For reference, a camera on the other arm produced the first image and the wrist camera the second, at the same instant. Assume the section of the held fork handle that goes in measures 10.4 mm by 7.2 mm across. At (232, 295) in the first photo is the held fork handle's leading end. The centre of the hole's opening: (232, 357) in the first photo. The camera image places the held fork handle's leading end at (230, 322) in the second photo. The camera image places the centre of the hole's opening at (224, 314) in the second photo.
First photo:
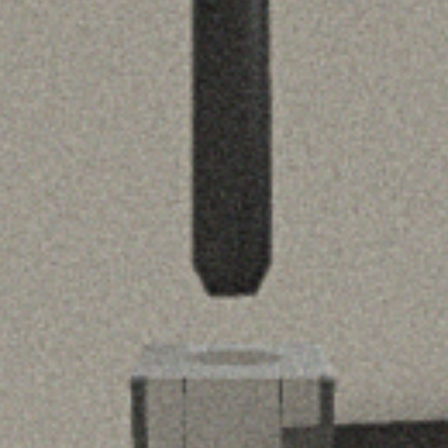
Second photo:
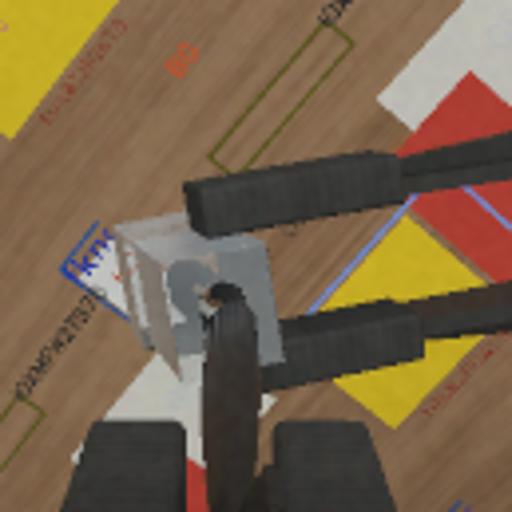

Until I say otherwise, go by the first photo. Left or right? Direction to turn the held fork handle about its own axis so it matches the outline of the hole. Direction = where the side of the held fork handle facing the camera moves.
Right
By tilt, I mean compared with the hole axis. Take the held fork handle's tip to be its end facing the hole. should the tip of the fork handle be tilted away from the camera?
yes
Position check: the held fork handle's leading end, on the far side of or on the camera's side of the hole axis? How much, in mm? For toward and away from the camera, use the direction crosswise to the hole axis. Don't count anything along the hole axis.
Far side, 1 mm
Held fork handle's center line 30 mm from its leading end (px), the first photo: (230, 60)
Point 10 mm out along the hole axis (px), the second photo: (237, 324)
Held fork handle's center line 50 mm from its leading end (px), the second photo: (230, 410)
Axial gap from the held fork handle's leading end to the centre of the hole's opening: 8 mm
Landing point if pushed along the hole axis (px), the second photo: (221, 315)
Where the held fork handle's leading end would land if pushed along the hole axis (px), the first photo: (232, 356)
